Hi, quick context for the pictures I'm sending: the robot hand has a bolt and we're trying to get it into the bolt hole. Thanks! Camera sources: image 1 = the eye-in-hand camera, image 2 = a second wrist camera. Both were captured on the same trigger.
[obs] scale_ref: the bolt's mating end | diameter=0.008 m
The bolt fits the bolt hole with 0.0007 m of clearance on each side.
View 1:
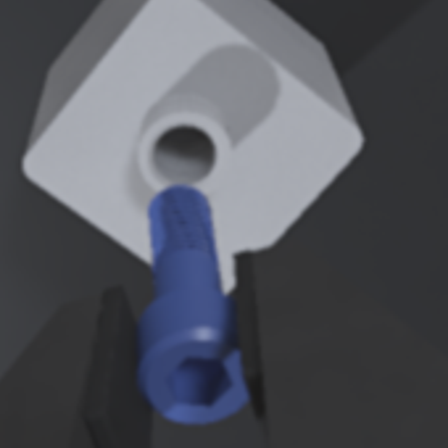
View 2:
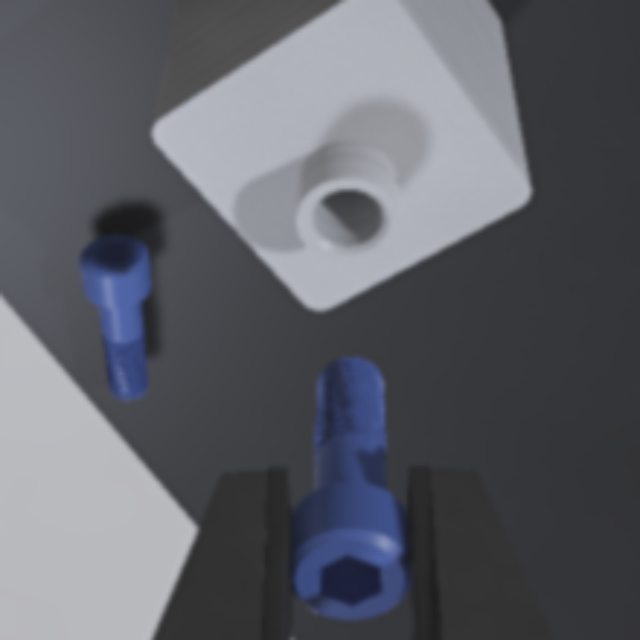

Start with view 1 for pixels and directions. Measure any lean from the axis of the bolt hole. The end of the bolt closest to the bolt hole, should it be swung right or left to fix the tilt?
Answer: It should be swung right.
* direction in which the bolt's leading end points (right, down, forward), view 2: [0.02, -0.60, 0.80]
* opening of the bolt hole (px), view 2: (348, 221)
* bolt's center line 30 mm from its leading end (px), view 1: (196, 360)
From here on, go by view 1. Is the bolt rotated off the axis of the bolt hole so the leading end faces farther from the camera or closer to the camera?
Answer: closer
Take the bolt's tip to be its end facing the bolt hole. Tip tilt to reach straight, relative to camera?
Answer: 7° away from the camera.
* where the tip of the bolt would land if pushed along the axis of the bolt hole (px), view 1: (177, 134)
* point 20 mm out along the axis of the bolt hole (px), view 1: (187, 212)
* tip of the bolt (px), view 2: (350, 382)
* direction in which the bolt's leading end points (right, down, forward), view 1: [-0.06, -0.57, 0.82]
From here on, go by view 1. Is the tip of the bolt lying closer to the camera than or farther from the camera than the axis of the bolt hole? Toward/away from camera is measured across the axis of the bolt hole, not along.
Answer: closer
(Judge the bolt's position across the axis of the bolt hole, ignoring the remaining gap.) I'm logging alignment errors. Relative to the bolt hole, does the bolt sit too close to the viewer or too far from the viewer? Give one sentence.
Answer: It sits too close to the viewer.
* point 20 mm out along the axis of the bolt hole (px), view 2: (349, 321)
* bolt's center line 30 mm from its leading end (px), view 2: (350, 556)
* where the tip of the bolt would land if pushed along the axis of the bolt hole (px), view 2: (348, 243)
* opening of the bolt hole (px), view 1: (185, 157)
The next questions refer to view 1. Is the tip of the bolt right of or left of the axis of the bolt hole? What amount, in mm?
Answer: left, 1.0 mm
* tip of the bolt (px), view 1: (179, 210)
